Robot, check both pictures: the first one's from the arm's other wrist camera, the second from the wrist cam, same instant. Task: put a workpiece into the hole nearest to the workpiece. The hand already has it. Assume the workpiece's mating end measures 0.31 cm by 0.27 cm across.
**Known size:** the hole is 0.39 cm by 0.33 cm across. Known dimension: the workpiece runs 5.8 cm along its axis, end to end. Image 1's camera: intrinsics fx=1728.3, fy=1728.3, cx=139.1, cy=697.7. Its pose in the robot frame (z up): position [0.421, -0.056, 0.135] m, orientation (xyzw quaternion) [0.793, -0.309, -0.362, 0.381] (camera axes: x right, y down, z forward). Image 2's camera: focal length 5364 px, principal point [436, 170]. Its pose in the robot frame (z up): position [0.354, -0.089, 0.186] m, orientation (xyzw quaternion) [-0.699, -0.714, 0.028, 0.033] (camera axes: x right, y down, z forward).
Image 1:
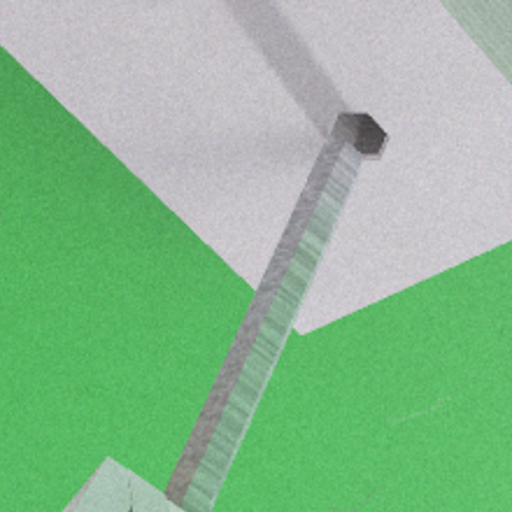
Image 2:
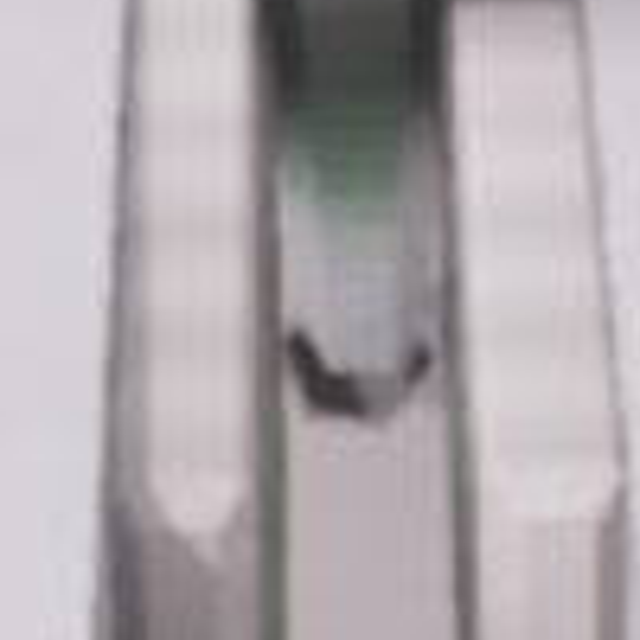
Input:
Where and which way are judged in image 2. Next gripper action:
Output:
Swing the workpiece's rear end 3.0 deg toward the bottom of the picture, pivoting on its tip. Roll it 9.0 deg clockwise, as seen from its rear end. Move the workpiece 0.7 mm toward the bottom of the picture. Then push it straight in.
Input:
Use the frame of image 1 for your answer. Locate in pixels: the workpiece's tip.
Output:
[343, 156]
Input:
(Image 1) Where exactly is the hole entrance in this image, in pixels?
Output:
[357, 137]
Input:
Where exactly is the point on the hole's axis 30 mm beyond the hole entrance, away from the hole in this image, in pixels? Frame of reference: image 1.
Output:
[205, 503]
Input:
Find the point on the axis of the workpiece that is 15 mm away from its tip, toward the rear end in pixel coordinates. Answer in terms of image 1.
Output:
[263, 333]
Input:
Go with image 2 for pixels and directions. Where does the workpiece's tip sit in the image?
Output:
[362, 318]
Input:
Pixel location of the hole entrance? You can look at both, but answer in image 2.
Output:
[359, 350]
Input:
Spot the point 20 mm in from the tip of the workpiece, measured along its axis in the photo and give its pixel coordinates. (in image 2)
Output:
[359, 213]
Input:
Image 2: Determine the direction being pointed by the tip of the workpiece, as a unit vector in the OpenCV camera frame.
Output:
[-0.01, 0.14, 0.99]
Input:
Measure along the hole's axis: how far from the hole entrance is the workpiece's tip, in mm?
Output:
1.3 mm
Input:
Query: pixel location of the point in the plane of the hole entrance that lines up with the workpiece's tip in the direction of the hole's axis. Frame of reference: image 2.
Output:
[362, 321]
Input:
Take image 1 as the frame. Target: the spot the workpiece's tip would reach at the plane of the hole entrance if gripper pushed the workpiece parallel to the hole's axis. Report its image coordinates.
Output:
[349, 142]
